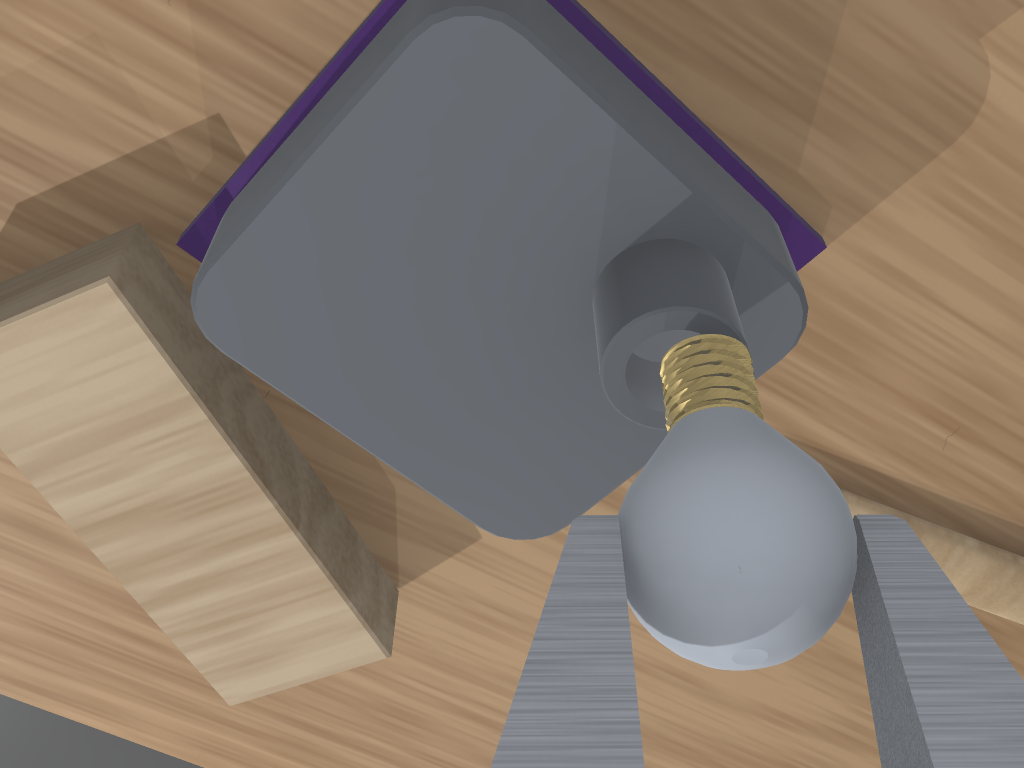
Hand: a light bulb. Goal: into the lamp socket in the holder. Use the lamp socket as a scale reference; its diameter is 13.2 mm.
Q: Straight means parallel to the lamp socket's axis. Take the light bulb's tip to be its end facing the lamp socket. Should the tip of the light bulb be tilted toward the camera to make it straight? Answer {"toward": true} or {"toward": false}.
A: {"toward": false}

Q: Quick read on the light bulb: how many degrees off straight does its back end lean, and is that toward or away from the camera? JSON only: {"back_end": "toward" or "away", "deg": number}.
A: {"back_end": "away", "deg": 15}

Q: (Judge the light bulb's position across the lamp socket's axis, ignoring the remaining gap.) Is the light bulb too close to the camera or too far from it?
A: Too close

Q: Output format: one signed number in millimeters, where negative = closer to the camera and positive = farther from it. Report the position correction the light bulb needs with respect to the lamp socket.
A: 2

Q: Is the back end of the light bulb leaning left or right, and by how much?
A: Left, 3°

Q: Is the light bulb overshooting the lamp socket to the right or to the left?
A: right
